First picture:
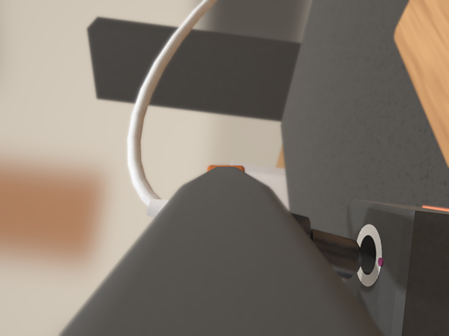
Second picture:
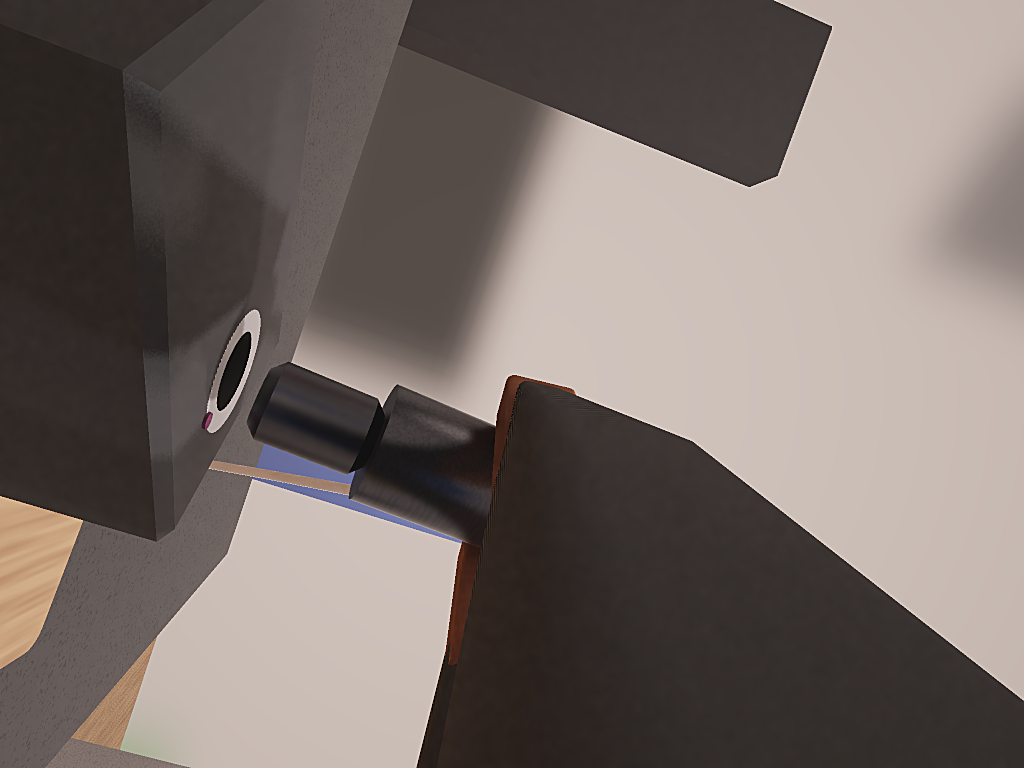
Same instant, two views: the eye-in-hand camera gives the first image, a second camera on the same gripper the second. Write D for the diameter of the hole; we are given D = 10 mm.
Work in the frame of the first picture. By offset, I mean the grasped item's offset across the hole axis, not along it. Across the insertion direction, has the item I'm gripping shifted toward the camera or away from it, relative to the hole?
It has shifted toward the camera.

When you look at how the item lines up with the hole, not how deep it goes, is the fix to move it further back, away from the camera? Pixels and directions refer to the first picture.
Yes

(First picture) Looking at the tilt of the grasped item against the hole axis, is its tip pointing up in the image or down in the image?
down
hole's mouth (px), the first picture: x=367, y=254
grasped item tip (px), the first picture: x=355, y=260
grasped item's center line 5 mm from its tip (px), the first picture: x=336, y=255
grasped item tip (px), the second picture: x=259, y=395
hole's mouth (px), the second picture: x=234, y=371
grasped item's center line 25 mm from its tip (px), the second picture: x=456, y=473
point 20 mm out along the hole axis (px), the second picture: x=396, y=424
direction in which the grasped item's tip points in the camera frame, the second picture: [-0.89, -0.39, -0.25]
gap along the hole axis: 4 mm
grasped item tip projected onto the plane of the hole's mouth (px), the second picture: x=223, y=383
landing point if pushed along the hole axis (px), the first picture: x=372, y=262

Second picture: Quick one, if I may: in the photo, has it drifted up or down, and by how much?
Down, 2 mm

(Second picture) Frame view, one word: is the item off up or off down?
down
